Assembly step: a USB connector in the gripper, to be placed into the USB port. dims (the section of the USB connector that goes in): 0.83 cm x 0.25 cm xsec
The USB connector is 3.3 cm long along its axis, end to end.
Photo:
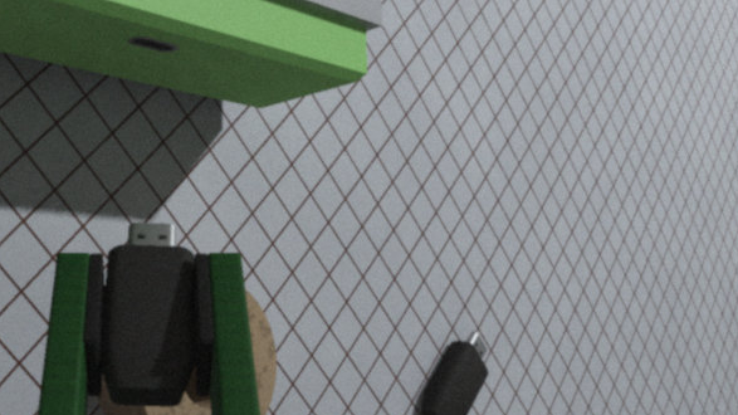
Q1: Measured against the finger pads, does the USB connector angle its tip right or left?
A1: Right
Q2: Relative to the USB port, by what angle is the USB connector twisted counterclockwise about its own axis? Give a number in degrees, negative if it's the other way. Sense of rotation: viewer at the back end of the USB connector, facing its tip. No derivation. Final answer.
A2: 37
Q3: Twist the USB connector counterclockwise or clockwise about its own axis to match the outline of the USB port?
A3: Clockwise
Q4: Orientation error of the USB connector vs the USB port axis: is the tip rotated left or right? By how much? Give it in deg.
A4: Right, 1°
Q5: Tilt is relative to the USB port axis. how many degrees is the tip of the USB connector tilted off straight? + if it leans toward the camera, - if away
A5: -34°
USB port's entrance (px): (153, 44)
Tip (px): (152, 226)
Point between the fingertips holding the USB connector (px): (148, 280)
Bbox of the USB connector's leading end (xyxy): [129, 221, 175, 231]
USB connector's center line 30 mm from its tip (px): (146, 378)
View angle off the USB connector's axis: 50°
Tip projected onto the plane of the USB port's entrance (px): (153, 44)
